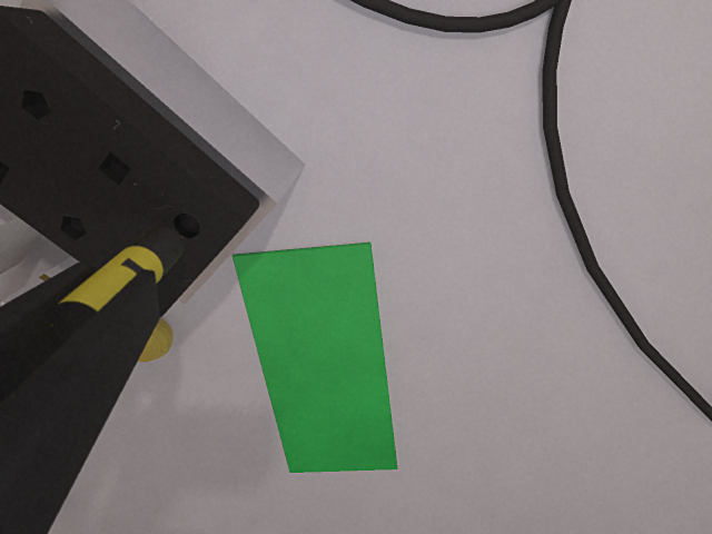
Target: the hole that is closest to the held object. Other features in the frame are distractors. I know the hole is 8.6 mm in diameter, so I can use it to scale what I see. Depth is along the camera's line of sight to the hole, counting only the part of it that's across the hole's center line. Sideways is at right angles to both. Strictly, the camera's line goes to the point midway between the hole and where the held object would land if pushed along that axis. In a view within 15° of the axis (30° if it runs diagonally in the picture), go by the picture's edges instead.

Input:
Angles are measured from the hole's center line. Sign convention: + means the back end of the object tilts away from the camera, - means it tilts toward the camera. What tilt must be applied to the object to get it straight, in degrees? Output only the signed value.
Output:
+2

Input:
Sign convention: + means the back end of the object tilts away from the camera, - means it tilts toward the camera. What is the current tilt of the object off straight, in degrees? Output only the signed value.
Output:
-2

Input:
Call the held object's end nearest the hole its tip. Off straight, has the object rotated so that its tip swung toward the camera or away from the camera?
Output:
Away from the camera

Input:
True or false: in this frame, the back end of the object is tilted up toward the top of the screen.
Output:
False
